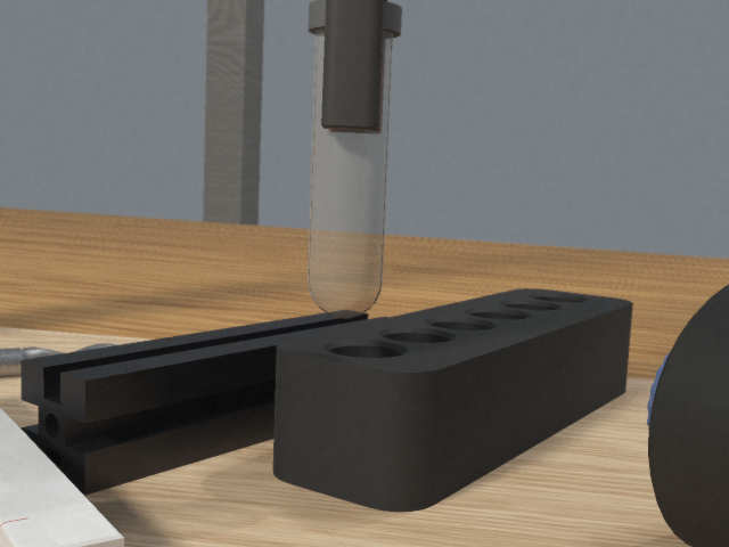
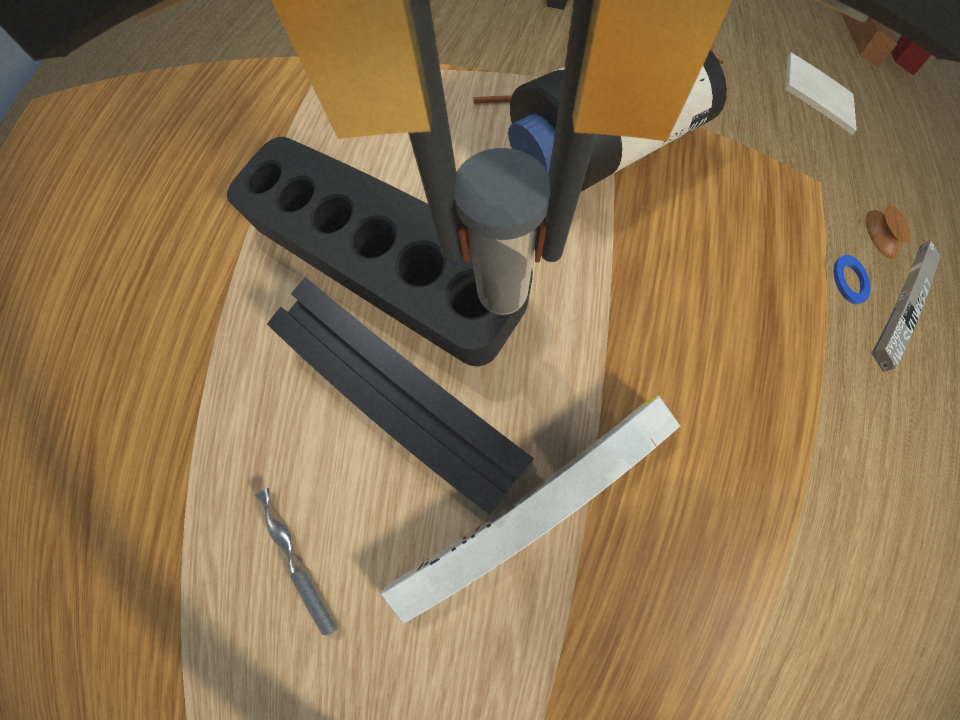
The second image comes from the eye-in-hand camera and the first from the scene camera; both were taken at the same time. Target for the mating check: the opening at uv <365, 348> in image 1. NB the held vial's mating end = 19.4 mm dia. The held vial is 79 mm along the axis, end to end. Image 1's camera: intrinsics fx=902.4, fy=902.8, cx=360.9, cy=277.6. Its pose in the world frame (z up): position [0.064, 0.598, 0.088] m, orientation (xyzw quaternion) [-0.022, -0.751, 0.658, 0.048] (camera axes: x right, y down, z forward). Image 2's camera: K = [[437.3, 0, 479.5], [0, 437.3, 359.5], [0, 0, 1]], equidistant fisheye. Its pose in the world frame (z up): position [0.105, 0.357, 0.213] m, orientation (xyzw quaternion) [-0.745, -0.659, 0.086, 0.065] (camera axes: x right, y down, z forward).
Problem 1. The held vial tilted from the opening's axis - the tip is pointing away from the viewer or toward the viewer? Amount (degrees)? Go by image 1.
toward, 0.4 deg

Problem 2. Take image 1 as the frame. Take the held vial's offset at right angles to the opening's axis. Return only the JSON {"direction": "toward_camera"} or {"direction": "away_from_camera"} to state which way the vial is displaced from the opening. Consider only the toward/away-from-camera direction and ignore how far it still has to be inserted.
{"direction": "toward_camera"}
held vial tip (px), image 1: [343, 317]
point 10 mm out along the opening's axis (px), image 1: [367, 312]
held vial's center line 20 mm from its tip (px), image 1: [346, 240]
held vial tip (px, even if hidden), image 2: [502, 298]
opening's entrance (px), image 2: [472, 293]
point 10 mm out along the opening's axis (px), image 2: [470, 285]
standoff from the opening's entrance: 10.8 mm
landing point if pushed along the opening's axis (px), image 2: [502, 306]
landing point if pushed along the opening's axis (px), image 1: [342, 357]
